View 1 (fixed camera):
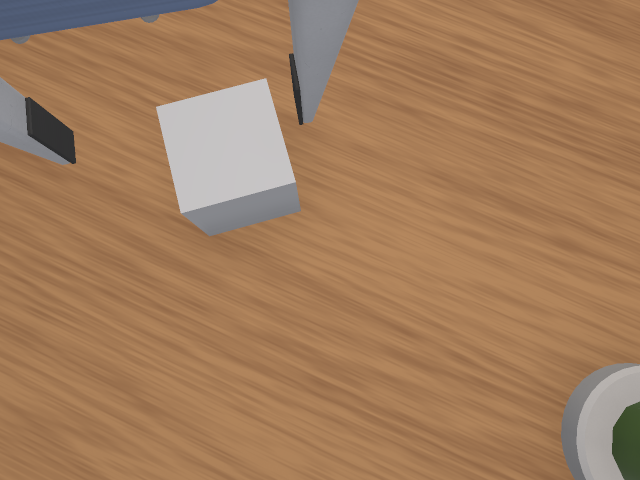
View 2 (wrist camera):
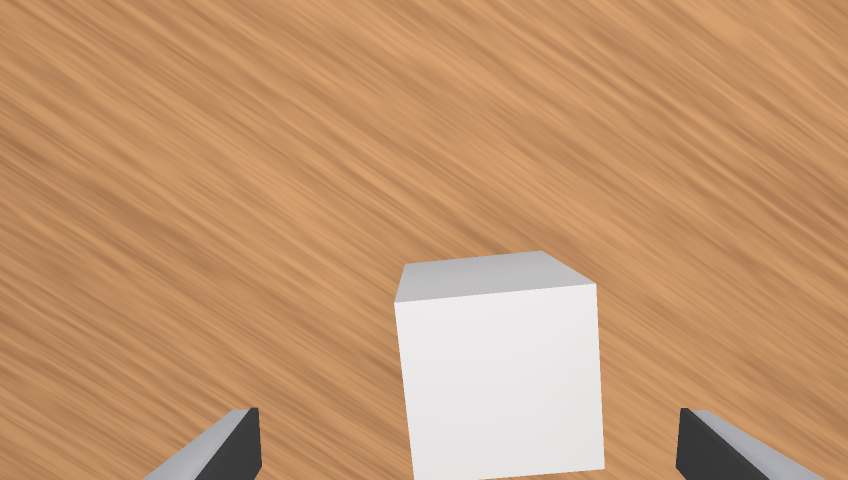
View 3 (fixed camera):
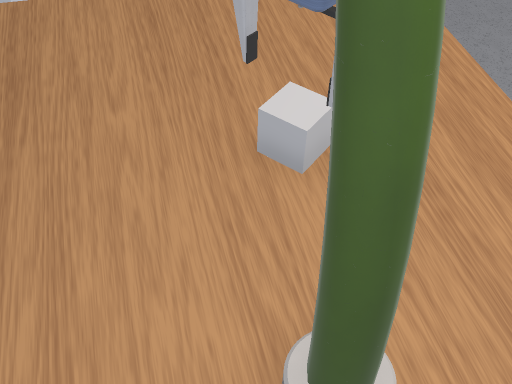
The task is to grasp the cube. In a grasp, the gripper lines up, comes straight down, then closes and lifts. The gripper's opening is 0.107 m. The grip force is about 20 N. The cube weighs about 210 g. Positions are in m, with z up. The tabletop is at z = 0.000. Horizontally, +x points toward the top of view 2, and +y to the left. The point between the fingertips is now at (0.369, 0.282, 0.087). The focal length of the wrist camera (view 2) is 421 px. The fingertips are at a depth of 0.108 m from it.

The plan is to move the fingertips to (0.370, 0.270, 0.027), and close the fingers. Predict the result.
It's held firmly, and lifts cleanly.

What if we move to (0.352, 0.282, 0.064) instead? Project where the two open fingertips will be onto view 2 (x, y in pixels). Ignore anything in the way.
(293, 442) and (630, 443)

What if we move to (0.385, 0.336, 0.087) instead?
(47, 377) and (467, 377)

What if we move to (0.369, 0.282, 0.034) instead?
(315, 352) and (594, 352)

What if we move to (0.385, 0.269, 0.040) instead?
(345, 319) and (639, 319)

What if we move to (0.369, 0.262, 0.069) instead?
(351, 399) and (708, 400)
